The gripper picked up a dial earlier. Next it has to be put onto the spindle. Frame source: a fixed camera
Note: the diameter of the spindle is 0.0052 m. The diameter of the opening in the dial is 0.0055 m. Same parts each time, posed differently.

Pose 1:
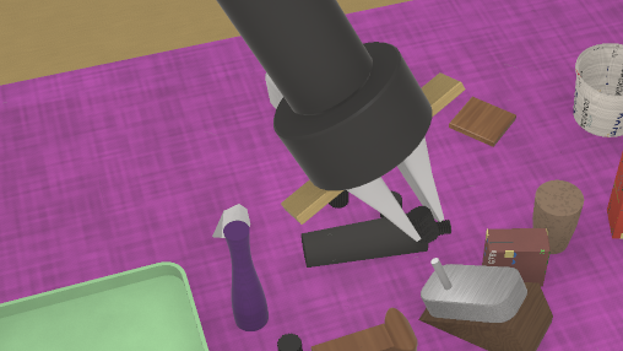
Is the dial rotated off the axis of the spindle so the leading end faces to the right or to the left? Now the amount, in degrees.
4° left
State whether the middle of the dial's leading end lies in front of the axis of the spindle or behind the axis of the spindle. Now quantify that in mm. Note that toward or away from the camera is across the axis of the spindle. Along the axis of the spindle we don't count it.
1.7 mm in front
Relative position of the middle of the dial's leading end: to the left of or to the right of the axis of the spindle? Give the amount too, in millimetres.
3.0 mm right
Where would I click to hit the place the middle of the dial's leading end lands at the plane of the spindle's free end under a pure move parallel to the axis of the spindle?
(440, 259)
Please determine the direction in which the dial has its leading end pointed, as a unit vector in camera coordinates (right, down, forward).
[0.34, 0.76, 0.55]

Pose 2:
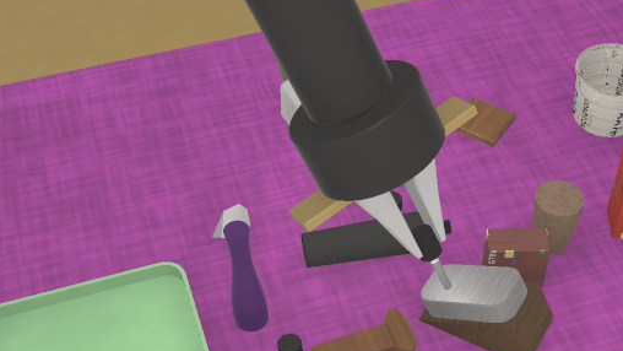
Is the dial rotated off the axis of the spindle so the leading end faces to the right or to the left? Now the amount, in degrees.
0°
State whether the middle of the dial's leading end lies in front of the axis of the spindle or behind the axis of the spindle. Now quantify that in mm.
0.1 mm behind
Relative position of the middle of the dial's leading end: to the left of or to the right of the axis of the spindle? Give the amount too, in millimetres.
0.0 mm
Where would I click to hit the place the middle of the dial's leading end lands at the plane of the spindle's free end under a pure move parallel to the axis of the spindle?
(434, 260)
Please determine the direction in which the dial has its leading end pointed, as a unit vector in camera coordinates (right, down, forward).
[0.39, 0.72, 0.58]

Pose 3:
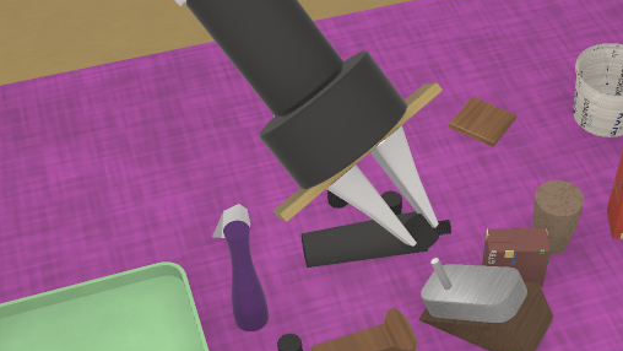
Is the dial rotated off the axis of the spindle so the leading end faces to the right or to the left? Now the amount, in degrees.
10° right
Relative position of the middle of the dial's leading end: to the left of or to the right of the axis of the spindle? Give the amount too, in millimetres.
1.7 mm right
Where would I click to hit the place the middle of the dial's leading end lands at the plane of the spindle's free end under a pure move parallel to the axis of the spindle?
(437, 259)
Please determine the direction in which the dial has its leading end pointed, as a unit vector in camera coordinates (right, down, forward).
[0.59, 0.74, 0.31]

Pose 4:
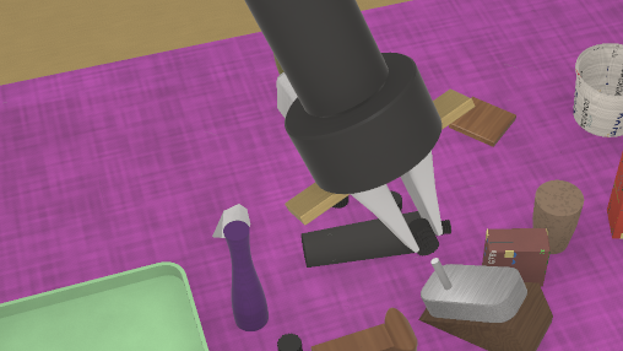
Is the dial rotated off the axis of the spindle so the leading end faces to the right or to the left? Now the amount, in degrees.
0°
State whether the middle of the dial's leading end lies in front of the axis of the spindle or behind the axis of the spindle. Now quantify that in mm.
0.0 mm
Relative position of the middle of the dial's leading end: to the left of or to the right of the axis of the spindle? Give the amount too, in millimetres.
0.0 mm
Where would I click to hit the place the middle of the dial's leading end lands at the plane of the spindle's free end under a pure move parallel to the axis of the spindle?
(434, 260)
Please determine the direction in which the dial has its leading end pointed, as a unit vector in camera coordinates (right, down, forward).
[0.39, 0.72, 0.58]

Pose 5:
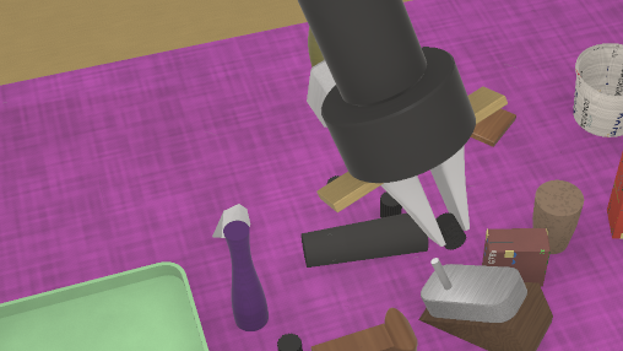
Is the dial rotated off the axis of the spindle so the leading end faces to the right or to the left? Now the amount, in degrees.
4° right
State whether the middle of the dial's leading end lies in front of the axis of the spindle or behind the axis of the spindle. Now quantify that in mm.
3.5 mm behind
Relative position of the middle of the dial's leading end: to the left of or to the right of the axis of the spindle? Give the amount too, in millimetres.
16.3 mm right
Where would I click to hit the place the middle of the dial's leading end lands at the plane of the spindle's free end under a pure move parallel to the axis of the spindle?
(457, 245)
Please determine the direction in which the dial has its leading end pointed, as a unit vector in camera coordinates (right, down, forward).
[0.45, 0.67, 0.59]

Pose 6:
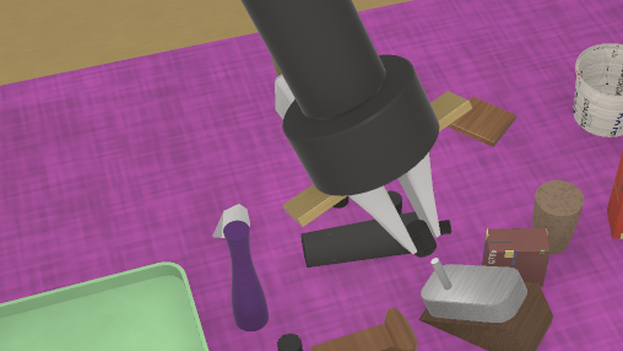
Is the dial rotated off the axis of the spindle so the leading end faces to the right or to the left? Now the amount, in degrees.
0°
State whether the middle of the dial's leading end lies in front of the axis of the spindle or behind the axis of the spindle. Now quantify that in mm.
1.2 mm behind
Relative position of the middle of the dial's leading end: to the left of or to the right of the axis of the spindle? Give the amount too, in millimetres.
1.7 mm left
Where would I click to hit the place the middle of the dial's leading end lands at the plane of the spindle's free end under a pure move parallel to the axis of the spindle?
(431, 261)
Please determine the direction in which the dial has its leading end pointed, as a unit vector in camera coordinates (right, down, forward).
[0.37, 0.70, 0.60]

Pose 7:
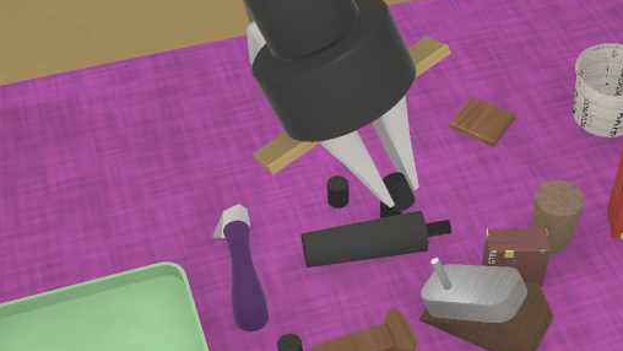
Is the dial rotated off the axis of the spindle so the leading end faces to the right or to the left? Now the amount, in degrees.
1° left
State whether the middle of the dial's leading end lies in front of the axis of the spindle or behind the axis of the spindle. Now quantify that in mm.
0.8 mm in front
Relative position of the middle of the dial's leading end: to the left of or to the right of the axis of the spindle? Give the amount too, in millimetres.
0.8 mm left
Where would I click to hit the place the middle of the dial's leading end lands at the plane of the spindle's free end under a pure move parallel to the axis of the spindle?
(433, 262)
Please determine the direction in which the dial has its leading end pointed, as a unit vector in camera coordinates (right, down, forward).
[0.36, 0.71, 0.60]
